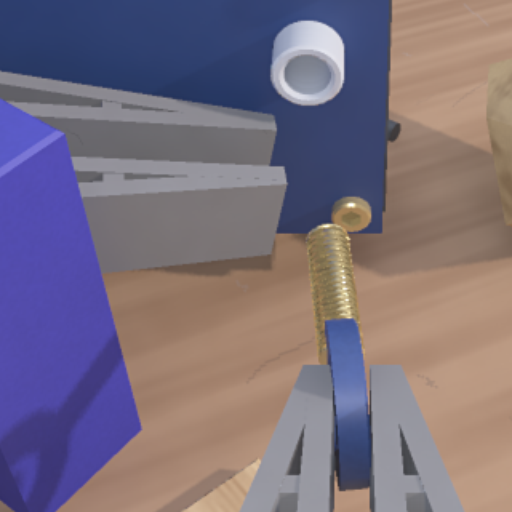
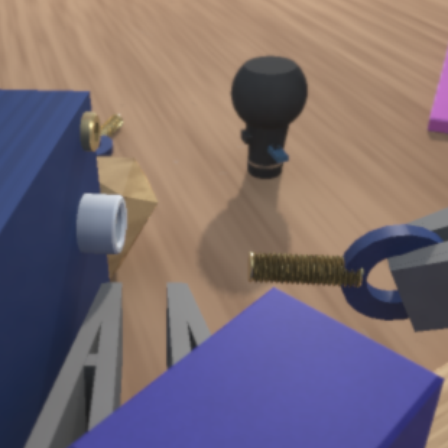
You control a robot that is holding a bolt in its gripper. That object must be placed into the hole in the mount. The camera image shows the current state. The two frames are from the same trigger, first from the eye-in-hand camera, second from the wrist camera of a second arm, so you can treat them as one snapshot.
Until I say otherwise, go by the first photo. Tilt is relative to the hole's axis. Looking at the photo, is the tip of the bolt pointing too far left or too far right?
It's pointing too far left.
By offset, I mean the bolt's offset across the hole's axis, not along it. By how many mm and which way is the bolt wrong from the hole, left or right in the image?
3.7 mm right
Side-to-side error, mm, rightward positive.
3.7 mm
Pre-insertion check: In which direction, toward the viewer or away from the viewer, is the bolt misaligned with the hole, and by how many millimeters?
Away from the viewer, 9.9 mm
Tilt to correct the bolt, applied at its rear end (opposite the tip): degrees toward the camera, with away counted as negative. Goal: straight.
2.7°
